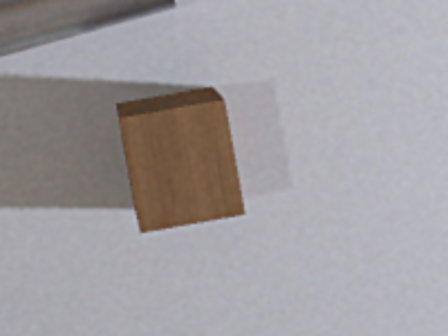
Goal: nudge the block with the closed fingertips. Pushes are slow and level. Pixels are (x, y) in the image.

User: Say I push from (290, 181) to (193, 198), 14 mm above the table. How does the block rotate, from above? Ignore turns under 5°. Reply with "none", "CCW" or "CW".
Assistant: CW
